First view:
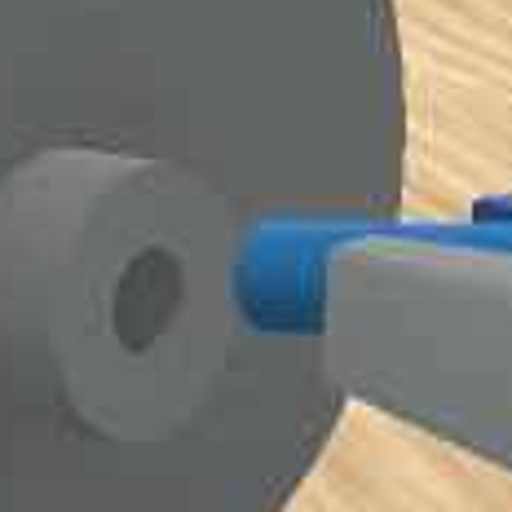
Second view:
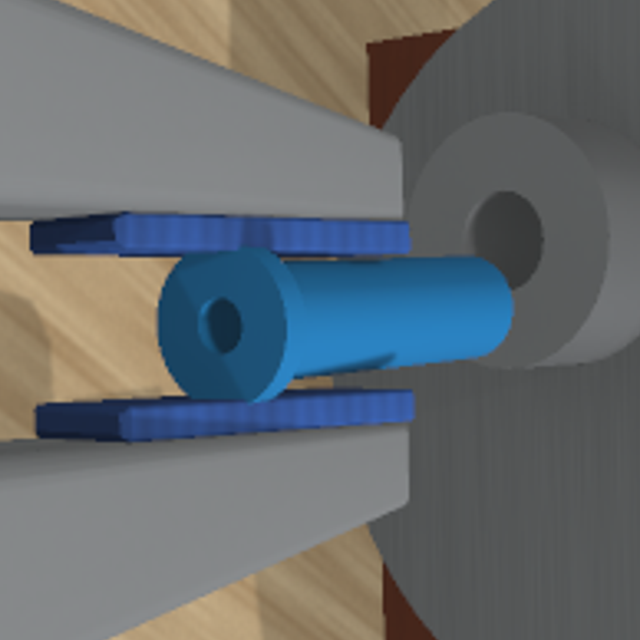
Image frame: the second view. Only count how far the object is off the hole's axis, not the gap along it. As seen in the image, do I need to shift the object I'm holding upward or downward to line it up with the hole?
upward
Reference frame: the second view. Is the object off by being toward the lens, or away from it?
Toward the lens, 1.9 mm.
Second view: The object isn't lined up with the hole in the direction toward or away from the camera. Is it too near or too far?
Too near
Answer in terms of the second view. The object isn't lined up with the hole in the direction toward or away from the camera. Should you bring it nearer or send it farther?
Farther
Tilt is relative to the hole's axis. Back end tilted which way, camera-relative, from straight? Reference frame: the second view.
Toward the camera.
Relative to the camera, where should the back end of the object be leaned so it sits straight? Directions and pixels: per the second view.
Away from the camera
